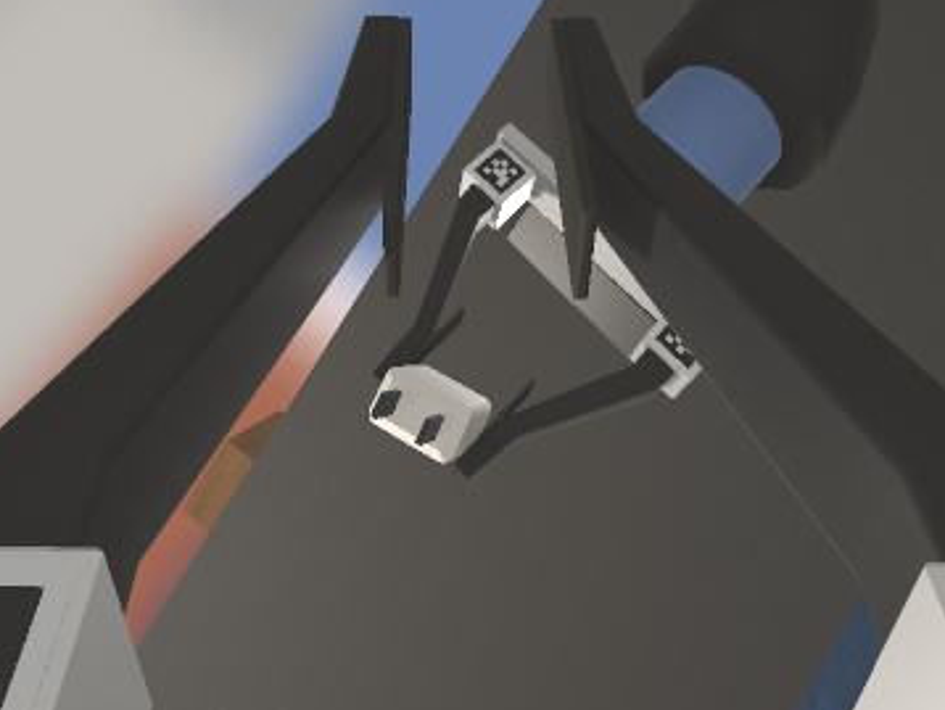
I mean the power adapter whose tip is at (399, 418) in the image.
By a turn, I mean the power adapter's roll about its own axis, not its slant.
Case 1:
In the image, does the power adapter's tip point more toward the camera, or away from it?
toward

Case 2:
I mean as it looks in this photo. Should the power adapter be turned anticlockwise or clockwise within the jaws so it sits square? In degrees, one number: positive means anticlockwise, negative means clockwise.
-18
